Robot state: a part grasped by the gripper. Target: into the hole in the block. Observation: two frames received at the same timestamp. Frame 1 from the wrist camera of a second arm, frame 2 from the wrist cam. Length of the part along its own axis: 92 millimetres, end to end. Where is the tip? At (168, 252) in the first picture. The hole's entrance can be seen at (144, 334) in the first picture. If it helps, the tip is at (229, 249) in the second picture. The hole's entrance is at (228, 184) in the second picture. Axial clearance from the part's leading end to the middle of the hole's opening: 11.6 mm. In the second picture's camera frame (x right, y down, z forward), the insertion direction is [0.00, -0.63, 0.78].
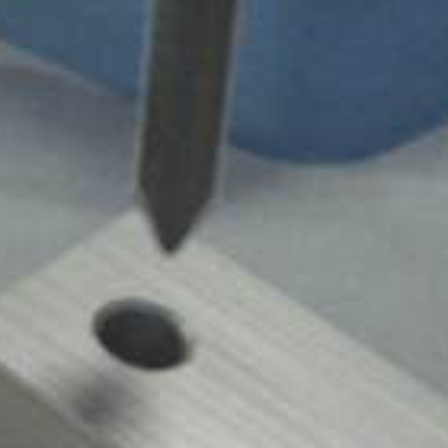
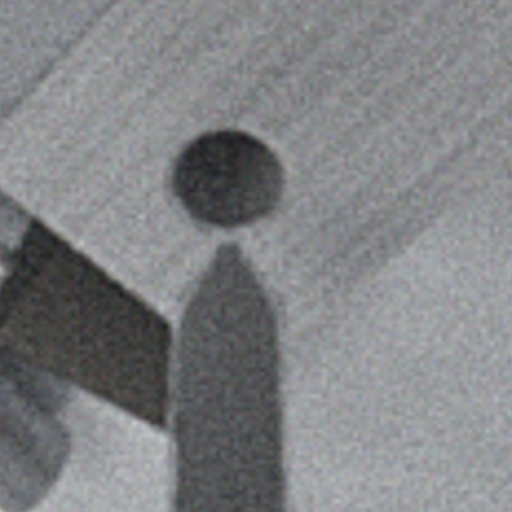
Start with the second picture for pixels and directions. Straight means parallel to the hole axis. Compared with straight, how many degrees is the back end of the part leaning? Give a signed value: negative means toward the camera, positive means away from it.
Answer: +8°
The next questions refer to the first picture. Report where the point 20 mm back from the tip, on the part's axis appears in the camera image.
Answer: (185, 98)
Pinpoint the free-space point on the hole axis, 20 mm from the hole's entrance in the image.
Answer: (186, 190)
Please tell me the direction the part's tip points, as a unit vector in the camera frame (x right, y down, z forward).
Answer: [-0.01, 0.82, 0.57]
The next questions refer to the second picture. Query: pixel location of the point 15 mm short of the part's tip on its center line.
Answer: (229, 373)
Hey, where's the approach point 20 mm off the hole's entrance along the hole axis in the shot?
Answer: (229, 305)
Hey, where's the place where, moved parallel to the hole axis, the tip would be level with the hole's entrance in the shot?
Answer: (228, 183)
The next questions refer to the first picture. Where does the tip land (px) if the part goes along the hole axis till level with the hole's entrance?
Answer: (145, 334)
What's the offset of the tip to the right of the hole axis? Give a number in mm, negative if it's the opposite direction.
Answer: +0.1
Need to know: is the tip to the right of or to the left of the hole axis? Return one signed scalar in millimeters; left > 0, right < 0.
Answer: -0.1
